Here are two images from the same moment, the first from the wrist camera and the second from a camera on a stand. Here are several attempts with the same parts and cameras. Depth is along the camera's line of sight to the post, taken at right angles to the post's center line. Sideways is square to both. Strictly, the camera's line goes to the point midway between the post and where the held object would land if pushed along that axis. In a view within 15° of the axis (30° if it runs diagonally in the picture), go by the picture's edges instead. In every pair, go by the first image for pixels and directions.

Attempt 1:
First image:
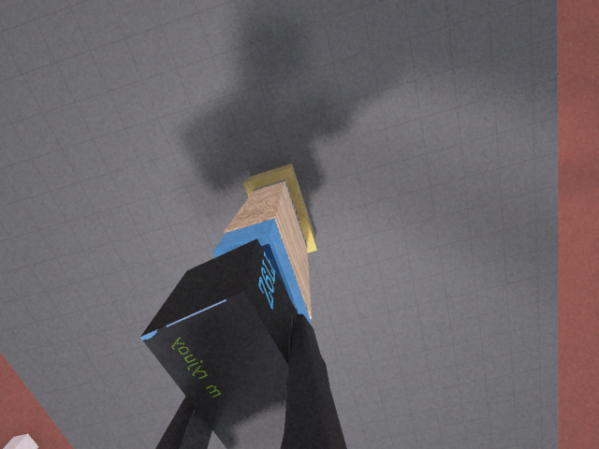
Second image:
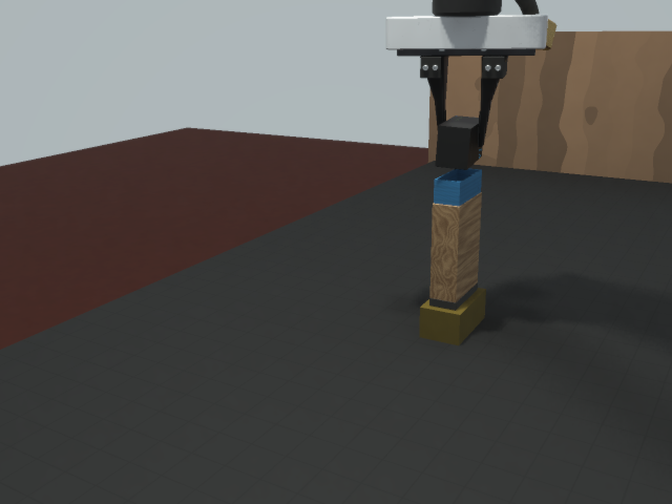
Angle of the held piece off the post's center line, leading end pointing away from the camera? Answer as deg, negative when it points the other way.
2
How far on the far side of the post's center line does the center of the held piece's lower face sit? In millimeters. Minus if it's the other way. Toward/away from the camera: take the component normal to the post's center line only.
0
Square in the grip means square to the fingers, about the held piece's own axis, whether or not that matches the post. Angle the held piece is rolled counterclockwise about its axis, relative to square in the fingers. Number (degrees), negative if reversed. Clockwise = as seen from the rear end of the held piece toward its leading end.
-6
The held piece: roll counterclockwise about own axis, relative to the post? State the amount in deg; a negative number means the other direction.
7
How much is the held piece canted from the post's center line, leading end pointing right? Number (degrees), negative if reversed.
-3
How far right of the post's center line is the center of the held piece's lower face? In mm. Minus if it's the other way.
0

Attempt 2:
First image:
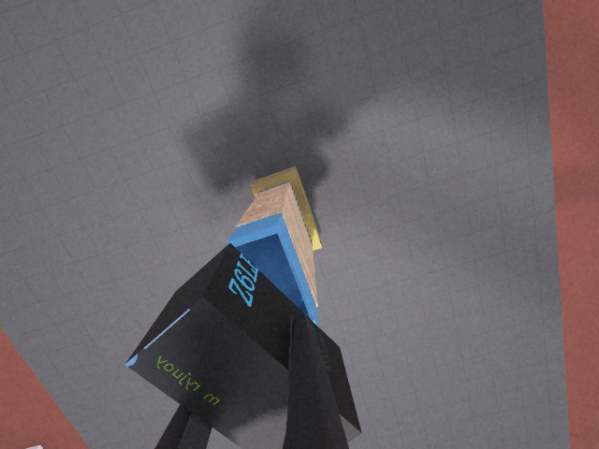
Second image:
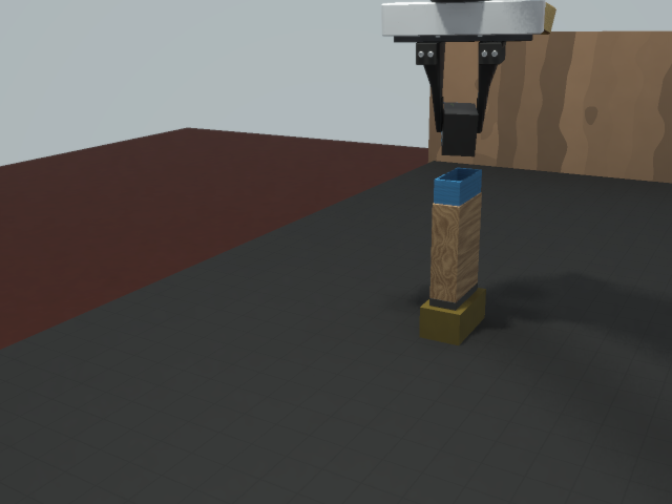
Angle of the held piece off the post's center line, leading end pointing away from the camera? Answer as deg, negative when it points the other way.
1
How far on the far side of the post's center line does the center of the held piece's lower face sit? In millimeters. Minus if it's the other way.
1
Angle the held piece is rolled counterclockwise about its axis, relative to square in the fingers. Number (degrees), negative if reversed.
11
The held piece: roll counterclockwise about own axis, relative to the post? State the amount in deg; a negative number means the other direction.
23
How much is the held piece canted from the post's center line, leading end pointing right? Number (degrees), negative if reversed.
-3
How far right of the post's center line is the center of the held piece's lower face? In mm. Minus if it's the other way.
-3

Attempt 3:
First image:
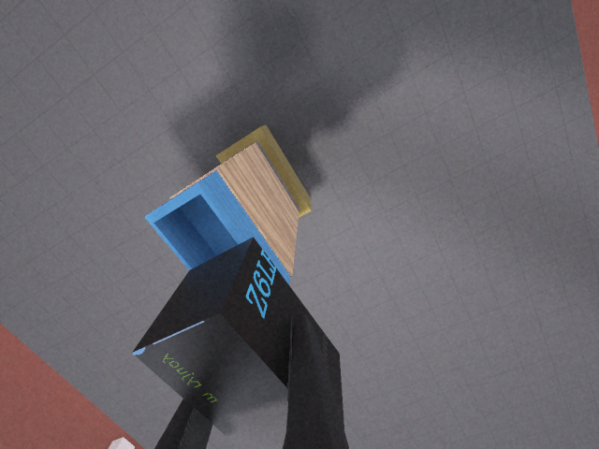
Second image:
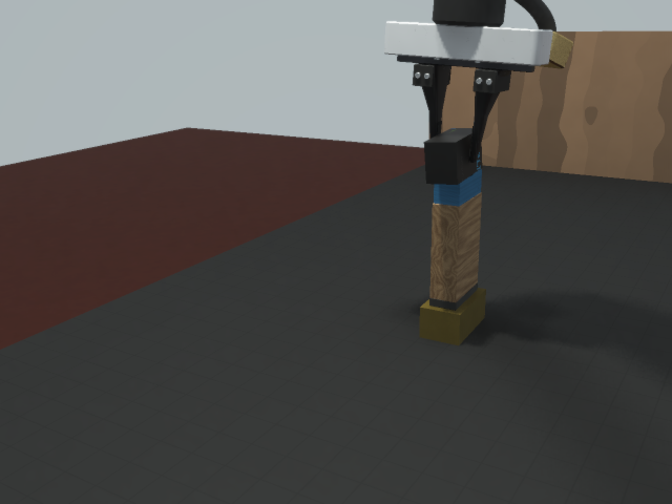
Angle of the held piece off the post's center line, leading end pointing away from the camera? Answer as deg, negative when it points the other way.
-5
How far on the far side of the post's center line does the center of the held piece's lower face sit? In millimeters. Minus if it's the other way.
11
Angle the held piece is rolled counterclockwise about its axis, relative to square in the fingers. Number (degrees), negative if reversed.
0
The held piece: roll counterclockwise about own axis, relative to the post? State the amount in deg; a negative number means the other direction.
0
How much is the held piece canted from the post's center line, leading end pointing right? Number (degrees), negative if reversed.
1
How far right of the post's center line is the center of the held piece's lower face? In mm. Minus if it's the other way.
23

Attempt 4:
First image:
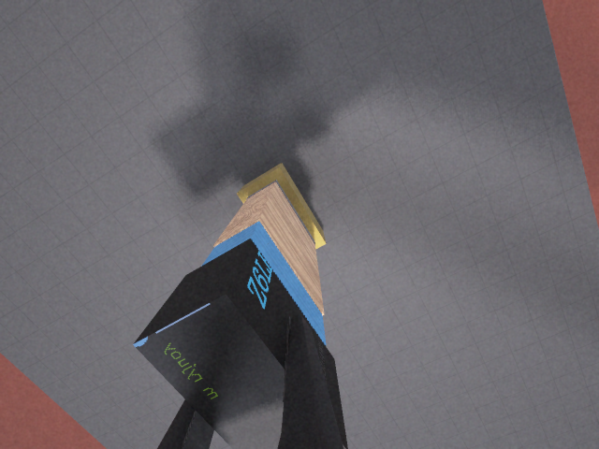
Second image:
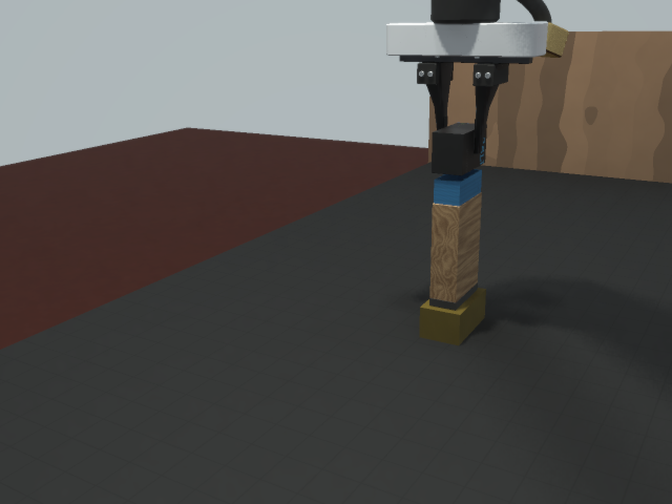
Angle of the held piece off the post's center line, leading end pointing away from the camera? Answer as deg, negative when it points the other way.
0
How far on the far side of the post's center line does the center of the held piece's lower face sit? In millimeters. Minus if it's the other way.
0
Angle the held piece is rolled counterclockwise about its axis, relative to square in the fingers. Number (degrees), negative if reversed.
0
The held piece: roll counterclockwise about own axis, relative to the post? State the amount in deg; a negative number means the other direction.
0
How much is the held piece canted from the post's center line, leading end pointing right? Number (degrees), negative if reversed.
0
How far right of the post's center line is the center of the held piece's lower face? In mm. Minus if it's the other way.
0
